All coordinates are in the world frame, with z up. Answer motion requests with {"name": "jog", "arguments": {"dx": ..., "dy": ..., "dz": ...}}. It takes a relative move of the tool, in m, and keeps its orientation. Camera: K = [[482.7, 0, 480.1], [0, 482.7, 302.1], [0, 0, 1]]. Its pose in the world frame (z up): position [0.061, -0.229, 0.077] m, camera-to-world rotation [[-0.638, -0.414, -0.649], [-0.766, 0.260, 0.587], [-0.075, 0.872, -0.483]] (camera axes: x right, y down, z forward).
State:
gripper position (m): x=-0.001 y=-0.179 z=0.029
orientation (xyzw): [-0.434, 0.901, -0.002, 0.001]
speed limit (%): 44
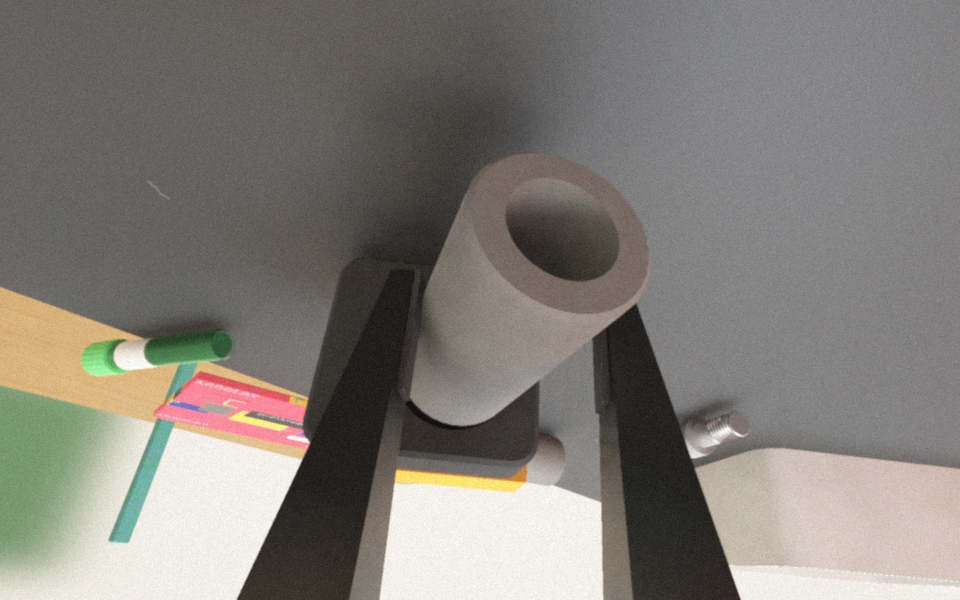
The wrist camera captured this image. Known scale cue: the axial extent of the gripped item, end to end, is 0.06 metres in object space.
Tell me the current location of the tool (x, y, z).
x=-0.001 y=-0.179 z=0.029

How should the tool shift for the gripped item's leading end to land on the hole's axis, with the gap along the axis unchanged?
{"name": "jog", "arguments": {"dx": 0.000, "dy": 0.000, "dz": -0.001}}
